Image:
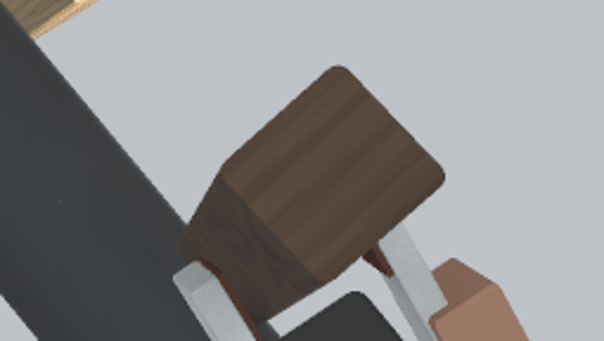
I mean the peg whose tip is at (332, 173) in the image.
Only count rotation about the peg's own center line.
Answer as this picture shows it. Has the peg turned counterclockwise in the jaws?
Yes
